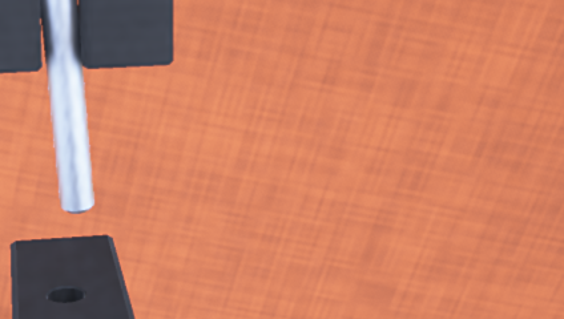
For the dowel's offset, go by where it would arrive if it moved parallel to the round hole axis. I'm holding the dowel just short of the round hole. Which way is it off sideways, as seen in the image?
Right.
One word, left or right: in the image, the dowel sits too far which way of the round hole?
right
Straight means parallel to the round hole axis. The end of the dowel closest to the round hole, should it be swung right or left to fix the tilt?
It should be swung left.
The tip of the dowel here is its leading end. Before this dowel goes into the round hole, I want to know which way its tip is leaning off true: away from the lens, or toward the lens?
Away from the lens
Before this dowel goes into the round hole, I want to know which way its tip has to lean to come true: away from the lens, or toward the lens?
Toward the lens
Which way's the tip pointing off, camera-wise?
Away from the camera.
